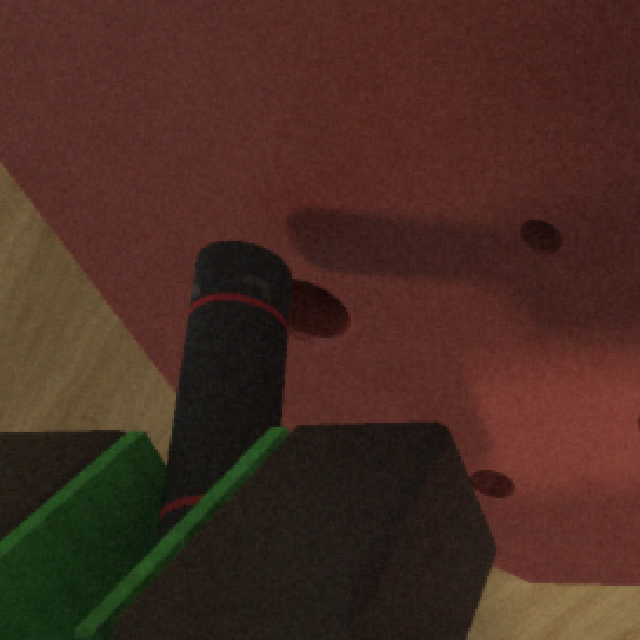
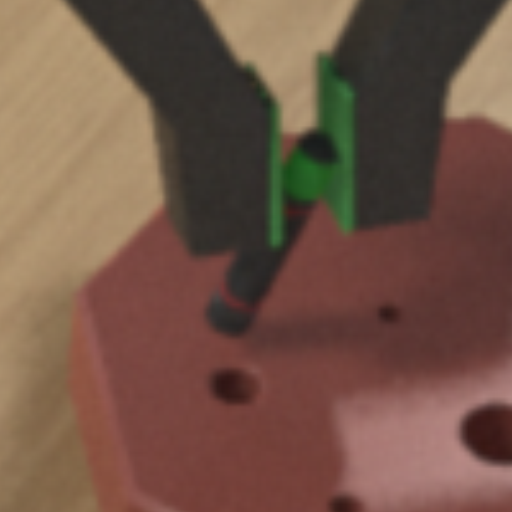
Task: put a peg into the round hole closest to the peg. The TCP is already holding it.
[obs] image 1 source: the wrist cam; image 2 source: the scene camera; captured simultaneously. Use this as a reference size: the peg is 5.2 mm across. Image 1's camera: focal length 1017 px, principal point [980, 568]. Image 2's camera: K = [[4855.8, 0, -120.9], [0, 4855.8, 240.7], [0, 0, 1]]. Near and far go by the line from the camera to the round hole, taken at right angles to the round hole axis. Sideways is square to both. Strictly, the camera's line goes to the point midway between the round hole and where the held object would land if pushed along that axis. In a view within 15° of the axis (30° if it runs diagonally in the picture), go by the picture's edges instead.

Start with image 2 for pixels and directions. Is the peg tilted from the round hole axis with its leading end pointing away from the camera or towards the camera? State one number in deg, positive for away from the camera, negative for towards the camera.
0

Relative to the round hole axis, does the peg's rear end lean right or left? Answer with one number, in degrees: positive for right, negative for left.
15

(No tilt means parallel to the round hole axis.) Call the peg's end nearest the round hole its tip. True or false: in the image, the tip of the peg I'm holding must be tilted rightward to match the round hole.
True

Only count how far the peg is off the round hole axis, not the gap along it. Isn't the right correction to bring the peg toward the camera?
Yes

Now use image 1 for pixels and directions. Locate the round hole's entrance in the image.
[306, 313]

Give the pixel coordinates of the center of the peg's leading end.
[245, 271]

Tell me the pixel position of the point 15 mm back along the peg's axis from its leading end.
[225, 448]

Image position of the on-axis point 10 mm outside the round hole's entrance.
[253, 410]

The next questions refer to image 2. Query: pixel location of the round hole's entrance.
[236, 384]

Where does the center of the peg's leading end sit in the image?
[227, 318]

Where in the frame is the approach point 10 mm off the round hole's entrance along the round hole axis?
[244, 320]

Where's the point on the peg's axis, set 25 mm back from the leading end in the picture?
[308, 168]

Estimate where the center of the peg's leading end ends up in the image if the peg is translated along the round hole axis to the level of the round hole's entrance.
[225, 340]

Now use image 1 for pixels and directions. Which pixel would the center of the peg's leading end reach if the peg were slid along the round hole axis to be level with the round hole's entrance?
[265, 238]
